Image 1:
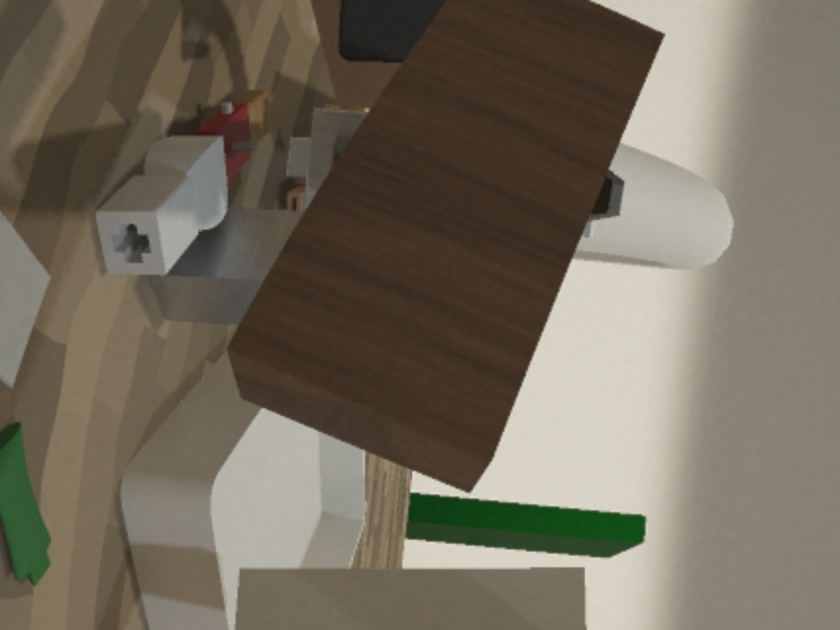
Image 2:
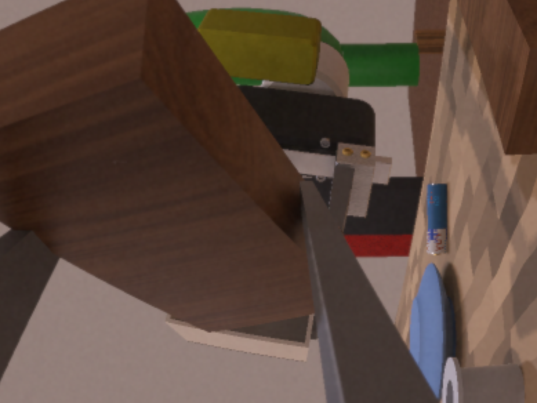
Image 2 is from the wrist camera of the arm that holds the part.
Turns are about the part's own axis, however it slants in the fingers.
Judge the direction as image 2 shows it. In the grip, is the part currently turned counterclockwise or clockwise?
counterclockwise

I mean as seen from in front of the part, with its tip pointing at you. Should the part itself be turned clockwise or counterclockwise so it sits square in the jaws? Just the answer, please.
counterclockwise

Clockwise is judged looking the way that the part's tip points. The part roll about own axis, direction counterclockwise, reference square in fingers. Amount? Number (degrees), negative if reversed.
2
